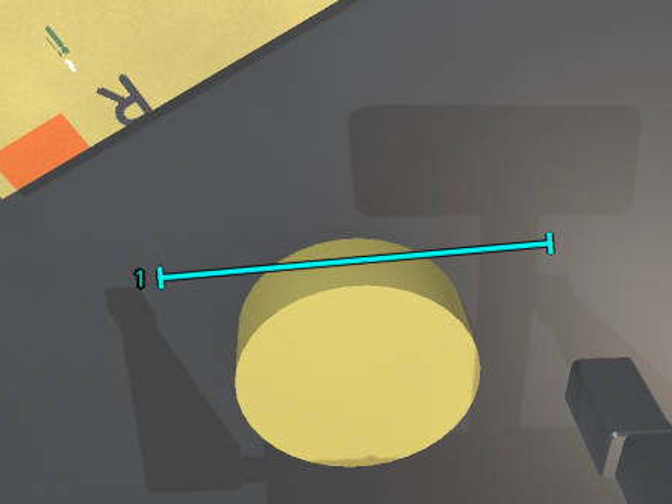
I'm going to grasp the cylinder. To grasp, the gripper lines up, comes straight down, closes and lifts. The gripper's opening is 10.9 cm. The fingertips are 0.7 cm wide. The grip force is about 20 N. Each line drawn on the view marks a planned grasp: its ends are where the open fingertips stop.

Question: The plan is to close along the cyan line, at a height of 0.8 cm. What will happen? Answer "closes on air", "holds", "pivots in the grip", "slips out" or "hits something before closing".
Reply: slips out
